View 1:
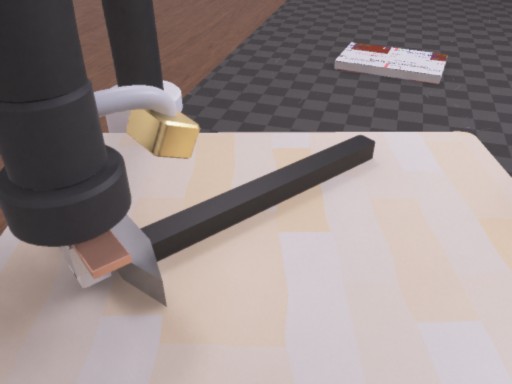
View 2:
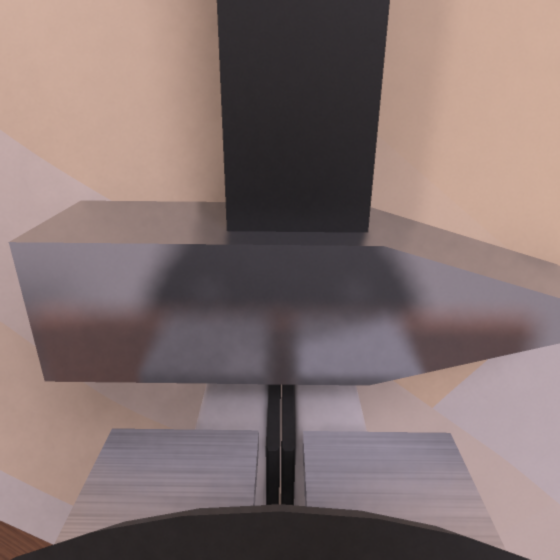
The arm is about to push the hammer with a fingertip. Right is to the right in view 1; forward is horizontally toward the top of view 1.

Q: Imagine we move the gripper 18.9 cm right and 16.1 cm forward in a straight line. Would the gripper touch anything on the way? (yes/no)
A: yes
